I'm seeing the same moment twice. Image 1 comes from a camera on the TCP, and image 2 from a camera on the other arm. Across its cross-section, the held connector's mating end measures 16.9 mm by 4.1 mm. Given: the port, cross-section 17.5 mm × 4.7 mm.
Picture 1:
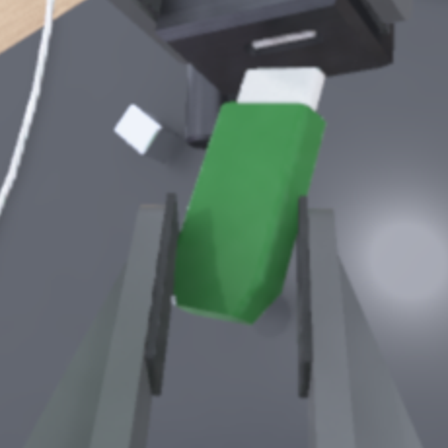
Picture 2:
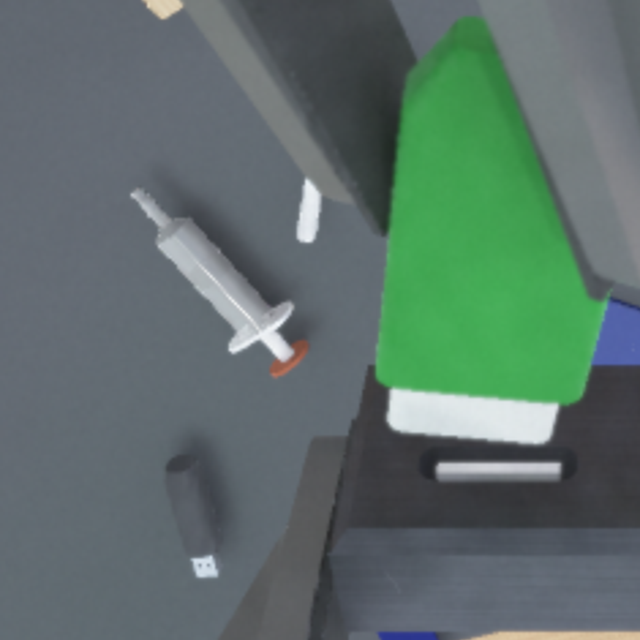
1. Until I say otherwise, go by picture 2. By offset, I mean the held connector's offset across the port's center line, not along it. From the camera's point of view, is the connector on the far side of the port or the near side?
The near side

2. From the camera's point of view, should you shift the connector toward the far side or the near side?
The far side

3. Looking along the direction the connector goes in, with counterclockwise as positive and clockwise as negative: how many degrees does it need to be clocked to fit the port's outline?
-2.3°

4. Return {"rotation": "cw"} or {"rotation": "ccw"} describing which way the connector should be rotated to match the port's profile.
{"rotation": "cw"}

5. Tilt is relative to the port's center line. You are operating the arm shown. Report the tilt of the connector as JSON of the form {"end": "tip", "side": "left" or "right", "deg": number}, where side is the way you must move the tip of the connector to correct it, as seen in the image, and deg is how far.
{"end": "tip", "side": "right", "deg": 10.3}

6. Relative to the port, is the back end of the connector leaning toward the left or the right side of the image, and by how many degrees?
Toward the right side, 10.3 degrees

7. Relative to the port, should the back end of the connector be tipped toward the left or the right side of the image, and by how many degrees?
Toward the left side, 10.3 degrees

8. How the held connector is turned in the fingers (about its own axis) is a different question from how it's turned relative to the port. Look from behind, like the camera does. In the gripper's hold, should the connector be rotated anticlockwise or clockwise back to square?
It should be rotated clockwise by 32.8 degrees.

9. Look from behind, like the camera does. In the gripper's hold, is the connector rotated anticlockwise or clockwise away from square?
It's rotated anticlockwise by 32.8 degrees.

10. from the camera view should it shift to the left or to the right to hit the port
to the right
